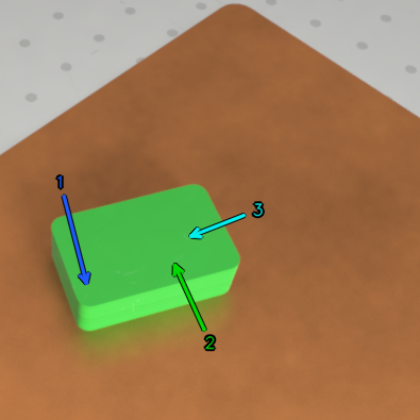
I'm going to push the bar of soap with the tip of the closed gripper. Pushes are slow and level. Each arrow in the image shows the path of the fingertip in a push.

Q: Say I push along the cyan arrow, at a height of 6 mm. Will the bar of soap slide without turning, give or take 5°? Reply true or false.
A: true
